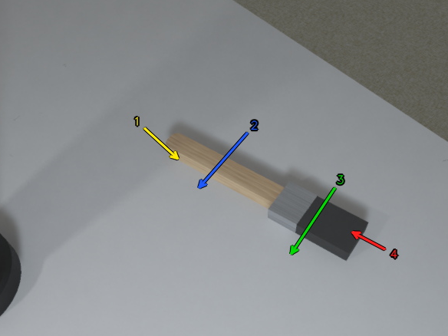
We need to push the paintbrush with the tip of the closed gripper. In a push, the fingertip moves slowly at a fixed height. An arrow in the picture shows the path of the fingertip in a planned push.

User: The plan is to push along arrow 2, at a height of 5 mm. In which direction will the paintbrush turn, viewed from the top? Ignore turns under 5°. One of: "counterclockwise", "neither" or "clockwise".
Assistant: counterclockwise
